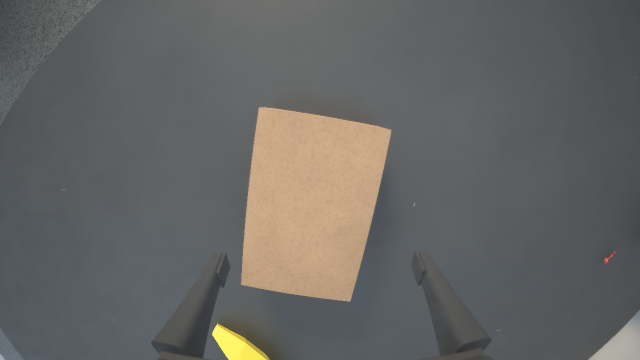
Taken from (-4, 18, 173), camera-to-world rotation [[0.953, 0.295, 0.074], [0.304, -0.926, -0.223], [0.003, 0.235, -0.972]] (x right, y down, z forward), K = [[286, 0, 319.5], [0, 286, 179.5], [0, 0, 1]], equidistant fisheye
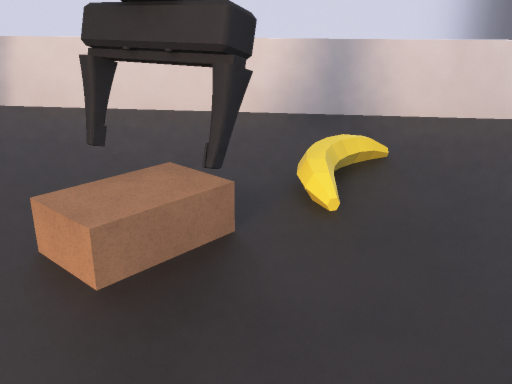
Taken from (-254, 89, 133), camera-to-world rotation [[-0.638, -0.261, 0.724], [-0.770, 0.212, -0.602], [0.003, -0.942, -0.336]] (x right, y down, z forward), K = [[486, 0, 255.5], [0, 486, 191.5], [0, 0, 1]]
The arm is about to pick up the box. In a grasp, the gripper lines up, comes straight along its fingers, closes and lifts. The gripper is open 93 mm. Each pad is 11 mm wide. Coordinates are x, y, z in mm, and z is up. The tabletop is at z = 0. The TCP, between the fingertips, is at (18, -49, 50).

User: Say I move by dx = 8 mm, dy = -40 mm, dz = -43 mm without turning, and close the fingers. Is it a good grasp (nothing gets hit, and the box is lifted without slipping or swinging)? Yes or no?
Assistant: No
